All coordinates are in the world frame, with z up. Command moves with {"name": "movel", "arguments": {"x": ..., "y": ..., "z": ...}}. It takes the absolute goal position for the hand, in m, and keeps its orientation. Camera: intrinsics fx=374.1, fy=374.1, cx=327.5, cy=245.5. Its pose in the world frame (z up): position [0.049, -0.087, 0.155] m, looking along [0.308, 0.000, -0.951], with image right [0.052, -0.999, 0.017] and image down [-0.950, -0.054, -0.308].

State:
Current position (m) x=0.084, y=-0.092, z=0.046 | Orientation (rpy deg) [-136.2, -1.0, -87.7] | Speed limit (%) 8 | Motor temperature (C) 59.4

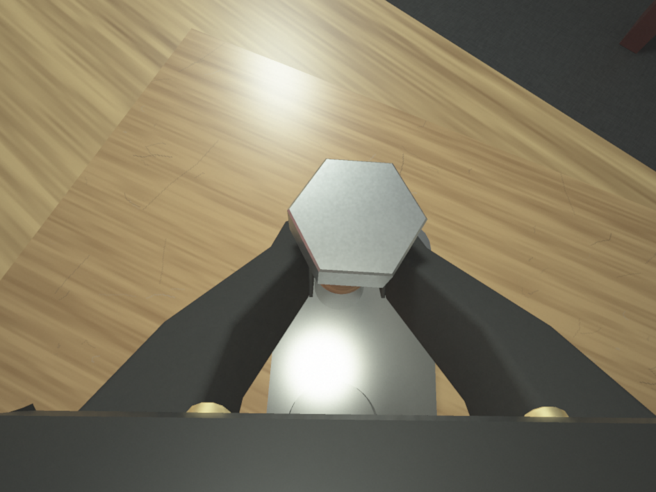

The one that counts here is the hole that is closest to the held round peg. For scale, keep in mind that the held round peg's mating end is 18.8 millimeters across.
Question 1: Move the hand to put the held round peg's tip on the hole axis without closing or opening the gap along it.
{"name": "movel", "arguments": {"x": 0.084, "y": -0.093, "z": 0.046}}
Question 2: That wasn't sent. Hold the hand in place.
{"name": "movel", "arguments": {"x": 0.084, "y": -0.092, "z": 0.046}}
